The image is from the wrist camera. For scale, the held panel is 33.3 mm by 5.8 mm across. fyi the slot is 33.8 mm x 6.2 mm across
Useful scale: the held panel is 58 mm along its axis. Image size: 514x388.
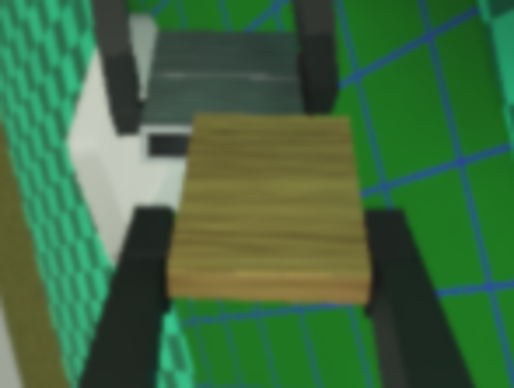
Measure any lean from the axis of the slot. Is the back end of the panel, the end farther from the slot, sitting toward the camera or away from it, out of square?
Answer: Toward the camera
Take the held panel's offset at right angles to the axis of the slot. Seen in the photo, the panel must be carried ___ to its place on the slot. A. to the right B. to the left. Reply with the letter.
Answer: B
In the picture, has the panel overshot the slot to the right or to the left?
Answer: It has overshot to the right.
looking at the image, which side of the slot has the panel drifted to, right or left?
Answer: right
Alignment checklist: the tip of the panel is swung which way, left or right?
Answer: right
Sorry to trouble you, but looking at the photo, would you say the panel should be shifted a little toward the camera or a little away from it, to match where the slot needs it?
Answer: away
